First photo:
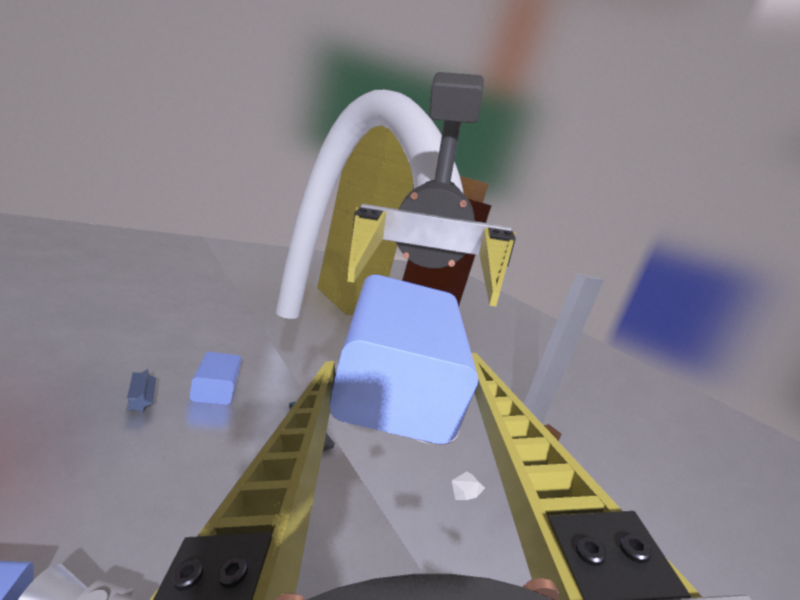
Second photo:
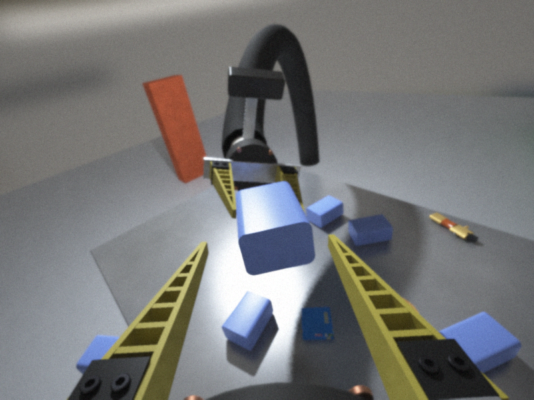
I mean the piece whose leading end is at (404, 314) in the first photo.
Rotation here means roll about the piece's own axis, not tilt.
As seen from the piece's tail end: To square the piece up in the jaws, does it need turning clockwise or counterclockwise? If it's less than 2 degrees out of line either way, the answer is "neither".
counterclockwise
